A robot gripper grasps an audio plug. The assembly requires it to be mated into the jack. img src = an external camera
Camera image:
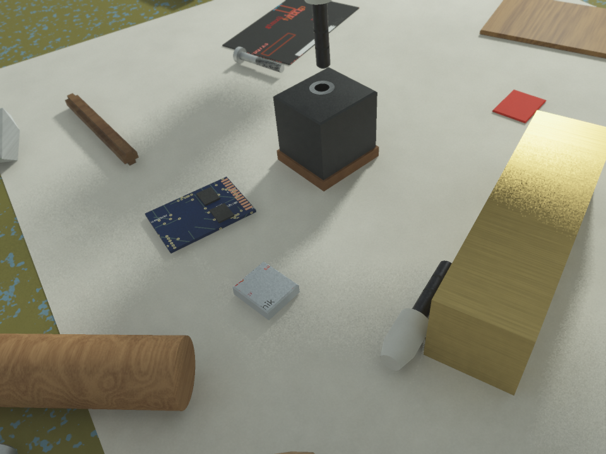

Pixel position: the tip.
(323, 66)
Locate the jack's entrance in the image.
(321, 87)
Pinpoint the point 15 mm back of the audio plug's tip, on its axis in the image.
(321, 34)
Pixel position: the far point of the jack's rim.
(321, 83)
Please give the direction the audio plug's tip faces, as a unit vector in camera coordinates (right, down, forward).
[0.09, 0.73, 0.67]
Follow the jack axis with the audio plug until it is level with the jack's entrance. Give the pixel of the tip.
(324, 86)
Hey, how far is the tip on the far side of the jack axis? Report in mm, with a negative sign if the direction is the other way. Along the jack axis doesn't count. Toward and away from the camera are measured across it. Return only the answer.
0.5
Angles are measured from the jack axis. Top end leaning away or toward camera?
away
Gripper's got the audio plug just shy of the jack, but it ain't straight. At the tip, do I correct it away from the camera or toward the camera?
Away
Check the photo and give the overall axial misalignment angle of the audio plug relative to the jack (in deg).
3.2
